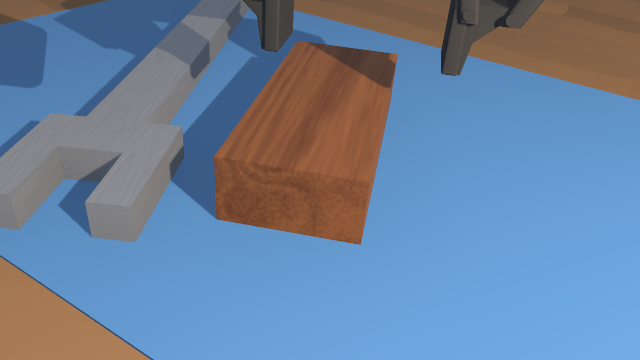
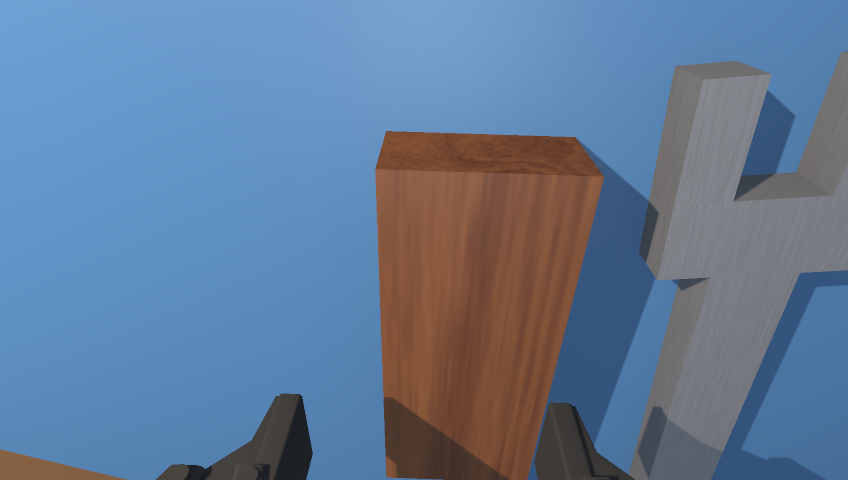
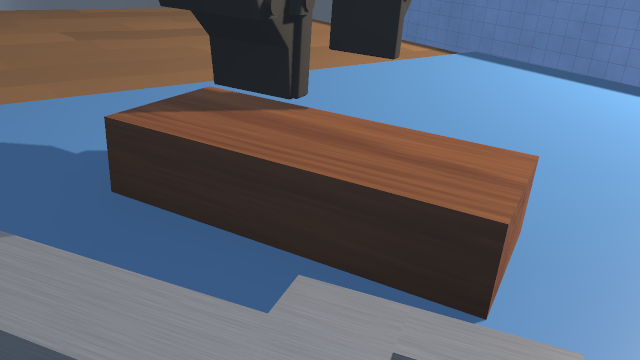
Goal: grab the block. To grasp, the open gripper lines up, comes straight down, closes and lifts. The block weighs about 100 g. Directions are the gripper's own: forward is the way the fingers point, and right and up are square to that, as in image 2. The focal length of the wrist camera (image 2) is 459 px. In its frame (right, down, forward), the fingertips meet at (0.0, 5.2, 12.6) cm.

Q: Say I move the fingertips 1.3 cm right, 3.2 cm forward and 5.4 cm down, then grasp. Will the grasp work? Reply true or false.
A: true

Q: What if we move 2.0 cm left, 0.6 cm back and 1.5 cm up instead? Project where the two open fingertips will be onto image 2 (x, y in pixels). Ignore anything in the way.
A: (215, 405) and (474, 414)
